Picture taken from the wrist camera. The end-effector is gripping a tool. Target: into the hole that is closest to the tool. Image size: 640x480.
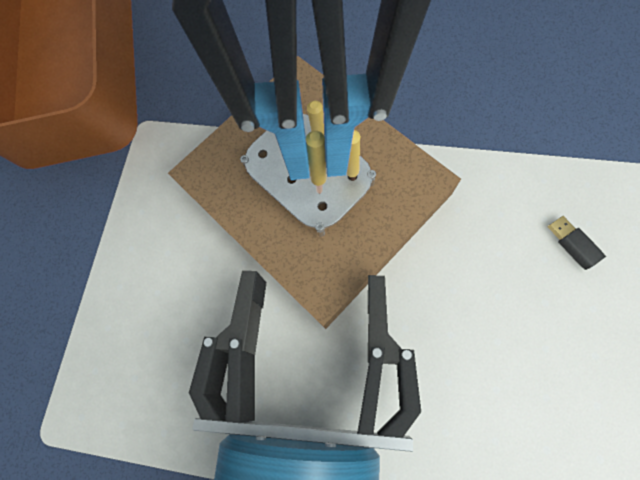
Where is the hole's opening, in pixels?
[322, 206]

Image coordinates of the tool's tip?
[319, 194]

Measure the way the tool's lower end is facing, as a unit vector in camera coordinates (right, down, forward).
[0.03, 0.29, 0.96]

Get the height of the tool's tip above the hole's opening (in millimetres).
17.7 mm

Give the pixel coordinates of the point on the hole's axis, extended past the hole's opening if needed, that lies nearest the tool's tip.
[320, 195]

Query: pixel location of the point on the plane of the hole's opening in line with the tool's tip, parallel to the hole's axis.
[322, 205]

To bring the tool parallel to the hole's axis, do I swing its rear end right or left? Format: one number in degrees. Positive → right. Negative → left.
-2.9

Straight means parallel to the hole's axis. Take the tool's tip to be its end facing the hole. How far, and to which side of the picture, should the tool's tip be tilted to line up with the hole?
2.9° to the right

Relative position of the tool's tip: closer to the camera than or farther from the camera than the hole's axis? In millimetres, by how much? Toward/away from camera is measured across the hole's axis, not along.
farther, 0.7 mm

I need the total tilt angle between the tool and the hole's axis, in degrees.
2.9°
